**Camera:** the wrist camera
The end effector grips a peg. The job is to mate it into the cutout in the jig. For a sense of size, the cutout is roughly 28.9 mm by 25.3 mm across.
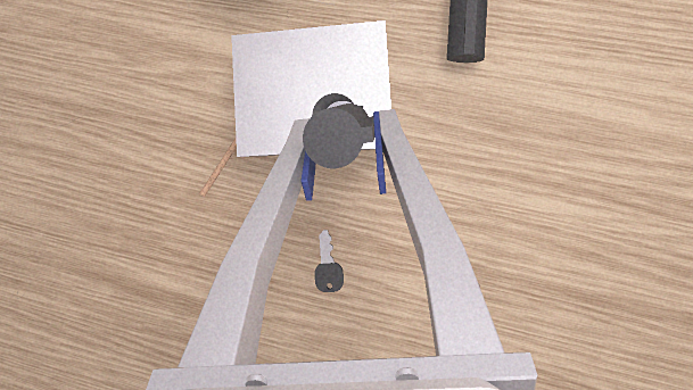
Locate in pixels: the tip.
(349, 124)

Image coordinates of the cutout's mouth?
(334, 115)

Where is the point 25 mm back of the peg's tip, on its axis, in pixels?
(345, 127)

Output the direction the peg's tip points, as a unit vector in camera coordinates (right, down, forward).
[0.12, -0.07, 0.99]

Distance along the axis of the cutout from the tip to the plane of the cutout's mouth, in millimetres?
Unclear when looking along the axis: about 0 to 18 mm. A side view would help.

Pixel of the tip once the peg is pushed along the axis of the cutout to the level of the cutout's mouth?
(350, 124)

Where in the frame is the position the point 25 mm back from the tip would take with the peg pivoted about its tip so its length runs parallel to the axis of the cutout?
(344, 120)

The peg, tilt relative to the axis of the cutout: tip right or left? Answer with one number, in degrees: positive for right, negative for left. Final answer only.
-1

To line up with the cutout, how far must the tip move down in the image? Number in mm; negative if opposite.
-5.0

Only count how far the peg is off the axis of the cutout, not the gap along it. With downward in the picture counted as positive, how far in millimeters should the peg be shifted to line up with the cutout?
-5.0 mm

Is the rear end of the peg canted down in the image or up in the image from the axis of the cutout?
down

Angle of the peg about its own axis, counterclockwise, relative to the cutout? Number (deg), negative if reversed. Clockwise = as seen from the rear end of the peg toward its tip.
+2

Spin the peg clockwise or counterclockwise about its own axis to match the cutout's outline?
clockwise
